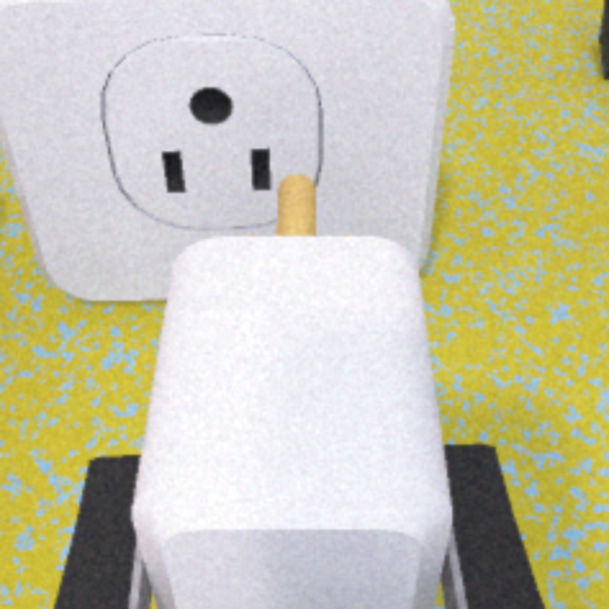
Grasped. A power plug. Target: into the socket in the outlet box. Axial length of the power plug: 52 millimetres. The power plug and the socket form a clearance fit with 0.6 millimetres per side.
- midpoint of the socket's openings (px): (214, 142)
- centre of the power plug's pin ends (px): (297, 221)
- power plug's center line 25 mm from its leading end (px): (296, 365)
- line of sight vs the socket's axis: 35 deg
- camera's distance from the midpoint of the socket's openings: 12.3 cm
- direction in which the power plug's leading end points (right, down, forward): [0.01, -0.69, 0.73]
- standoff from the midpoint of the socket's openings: 14 mm
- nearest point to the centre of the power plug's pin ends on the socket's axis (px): (210, 203)
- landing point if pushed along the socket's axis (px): (294, 160)
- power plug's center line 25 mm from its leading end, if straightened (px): (304, 365)
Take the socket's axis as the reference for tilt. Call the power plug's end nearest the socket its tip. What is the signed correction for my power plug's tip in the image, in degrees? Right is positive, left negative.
-2°
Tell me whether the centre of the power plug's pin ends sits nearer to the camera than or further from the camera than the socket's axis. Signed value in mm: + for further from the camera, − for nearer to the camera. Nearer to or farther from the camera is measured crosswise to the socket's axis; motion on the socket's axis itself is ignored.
3
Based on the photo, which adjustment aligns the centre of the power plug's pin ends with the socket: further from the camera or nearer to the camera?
nearer
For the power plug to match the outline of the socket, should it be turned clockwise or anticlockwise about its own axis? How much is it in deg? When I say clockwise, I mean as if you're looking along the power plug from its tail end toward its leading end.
0 deg
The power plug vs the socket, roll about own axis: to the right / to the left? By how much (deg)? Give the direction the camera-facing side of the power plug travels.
0 deg
